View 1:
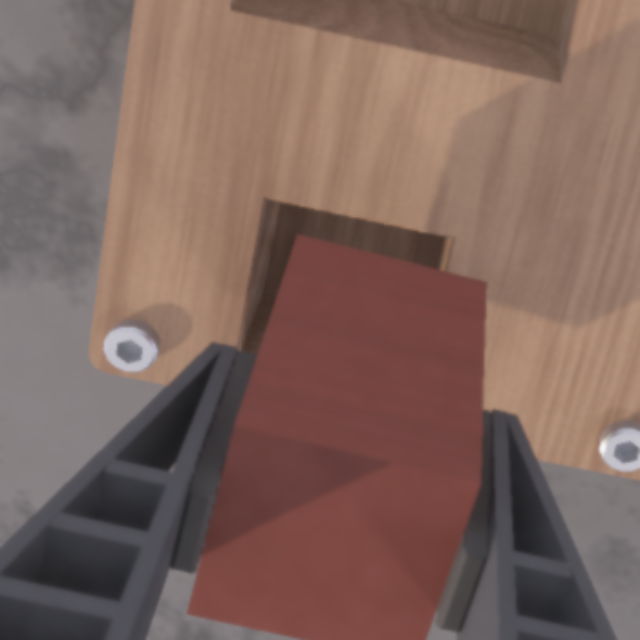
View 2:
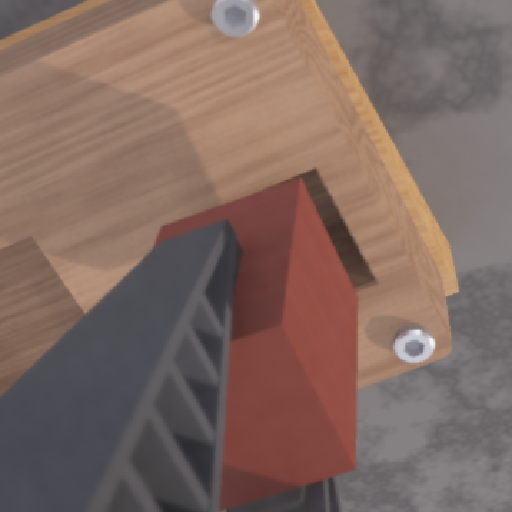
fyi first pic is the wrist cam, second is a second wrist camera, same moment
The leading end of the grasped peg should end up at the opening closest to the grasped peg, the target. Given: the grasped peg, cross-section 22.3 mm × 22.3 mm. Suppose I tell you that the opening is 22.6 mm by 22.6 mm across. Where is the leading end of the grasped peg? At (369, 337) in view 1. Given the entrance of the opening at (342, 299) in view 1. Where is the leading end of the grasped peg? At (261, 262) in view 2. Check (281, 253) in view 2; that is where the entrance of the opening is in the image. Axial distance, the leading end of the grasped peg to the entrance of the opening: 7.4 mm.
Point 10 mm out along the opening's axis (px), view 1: (330, 348)
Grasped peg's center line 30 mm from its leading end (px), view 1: (333, 530)
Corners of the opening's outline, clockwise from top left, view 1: (266, 200), (451, 239), (414, 392), (238, 356)
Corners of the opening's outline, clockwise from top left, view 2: (183, 223), (314, 169), (375, 282), (249, 330)
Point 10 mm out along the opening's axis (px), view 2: (275, 293)
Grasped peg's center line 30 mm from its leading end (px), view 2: (234, 412)
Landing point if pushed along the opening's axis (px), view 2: (265, 233)
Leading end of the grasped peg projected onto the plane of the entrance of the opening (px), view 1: (377, 302)
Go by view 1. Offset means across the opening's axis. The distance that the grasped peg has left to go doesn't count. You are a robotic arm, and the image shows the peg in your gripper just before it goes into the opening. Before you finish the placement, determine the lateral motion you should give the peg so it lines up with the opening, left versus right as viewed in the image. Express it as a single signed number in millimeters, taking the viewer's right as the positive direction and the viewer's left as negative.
-4 mm
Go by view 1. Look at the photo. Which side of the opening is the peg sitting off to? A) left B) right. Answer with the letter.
B
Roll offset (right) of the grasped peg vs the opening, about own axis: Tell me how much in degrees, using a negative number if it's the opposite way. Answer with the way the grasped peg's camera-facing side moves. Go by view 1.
3
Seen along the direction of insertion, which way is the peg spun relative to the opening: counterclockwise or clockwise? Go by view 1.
It's spun clockwise.
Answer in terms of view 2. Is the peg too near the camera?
Yes
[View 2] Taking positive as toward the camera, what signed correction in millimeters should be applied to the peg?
-3 mm
